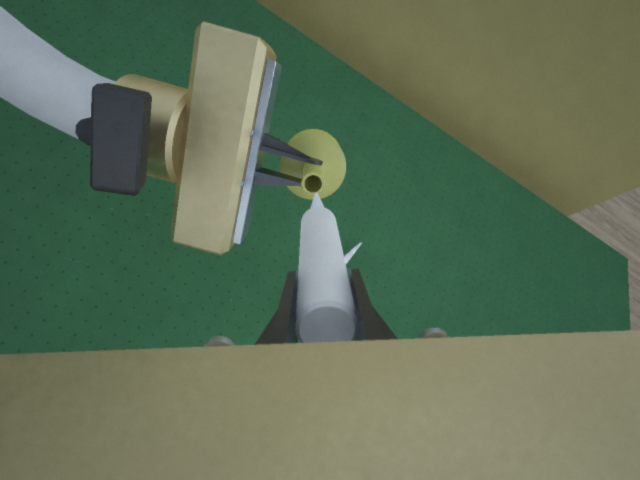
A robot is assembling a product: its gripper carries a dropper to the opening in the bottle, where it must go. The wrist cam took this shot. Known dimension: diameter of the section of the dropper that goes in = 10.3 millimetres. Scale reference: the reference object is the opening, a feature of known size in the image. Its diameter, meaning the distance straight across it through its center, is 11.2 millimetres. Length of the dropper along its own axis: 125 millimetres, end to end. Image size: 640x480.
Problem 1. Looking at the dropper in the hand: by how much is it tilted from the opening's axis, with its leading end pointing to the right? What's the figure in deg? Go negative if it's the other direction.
-1
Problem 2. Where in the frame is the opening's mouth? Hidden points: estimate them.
(313, 183)
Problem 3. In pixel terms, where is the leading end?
(316, 194)
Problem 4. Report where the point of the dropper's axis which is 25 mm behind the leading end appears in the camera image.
(317, 207)
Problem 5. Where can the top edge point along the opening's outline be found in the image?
(313, 175)
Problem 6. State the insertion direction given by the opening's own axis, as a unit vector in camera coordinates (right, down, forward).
[-0.02, -0.37, 0.93]
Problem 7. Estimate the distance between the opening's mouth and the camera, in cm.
22.8 cm
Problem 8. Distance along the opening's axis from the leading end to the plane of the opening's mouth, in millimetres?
Hard to tell when looking along the axis: about 10 to 34 mm. A look from the side would settle it.
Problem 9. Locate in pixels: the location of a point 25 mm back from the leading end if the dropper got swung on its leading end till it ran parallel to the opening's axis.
(316, 207)
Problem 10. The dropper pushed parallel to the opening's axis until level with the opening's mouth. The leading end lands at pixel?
(315, 184)
